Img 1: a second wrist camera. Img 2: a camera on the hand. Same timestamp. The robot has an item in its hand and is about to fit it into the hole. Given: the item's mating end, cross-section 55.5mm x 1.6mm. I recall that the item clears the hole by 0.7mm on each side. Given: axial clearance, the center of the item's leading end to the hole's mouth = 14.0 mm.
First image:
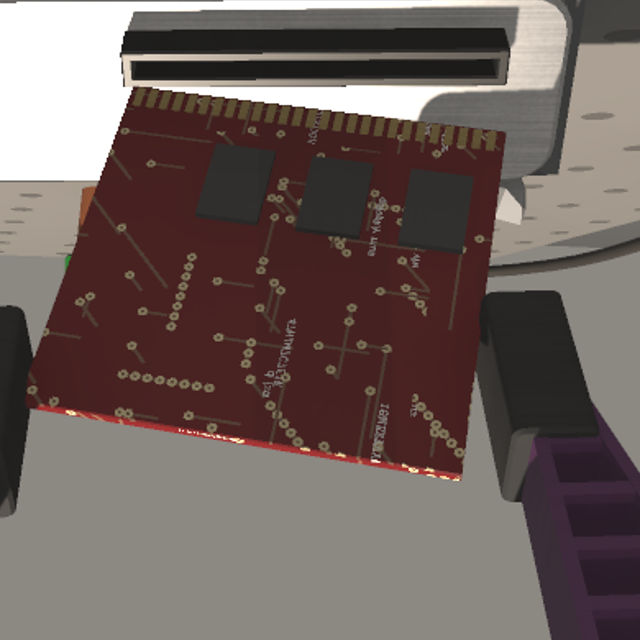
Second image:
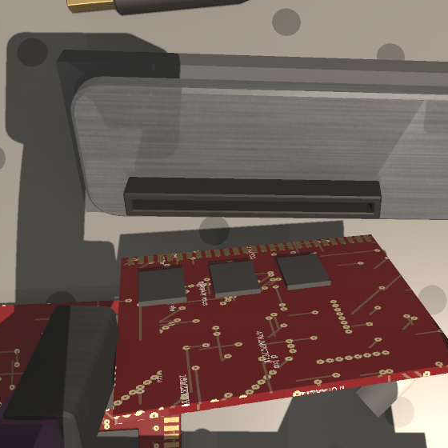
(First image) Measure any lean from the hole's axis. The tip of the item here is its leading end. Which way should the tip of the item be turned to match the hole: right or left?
Left

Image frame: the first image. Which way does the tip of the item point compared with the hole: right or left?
Right

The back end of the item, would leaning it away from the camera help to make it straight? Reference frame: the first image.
No

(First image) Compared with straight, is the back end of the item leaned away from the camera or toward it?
Away from the camera

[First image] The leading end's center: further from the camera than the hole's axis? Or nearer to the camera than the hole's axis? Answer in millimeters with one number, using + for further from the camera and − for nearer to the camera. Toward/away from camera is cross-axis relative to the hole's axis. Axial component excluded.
-1.3

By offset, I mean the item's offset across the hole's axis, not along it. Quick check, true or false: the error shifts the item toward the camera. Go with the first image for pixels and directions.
True
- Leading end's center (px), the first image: (315, 111)
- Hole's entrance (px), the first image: (314, 69)
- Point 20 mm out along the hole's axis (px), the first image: (316, 141)
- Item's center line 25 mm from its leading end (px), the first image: (282, 246)
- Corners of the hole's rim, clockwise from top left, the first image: (132, 62), (498, 60), (496, 76), (133, 79)
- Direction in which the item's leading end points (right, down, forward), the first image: [0.21, -0.80, 0.57]
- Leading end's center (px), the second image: (251, 248)
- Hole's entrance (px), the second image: (254, 207)
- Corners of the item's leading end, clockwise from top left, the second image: (125, 257), (367, 234), (367, 240), (126, 264)
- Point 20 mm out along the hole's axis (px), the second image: (249, 262)
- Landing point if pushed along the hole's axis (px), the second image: (255, 211)
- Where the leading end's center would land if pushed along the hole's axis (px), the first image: (314, 62)
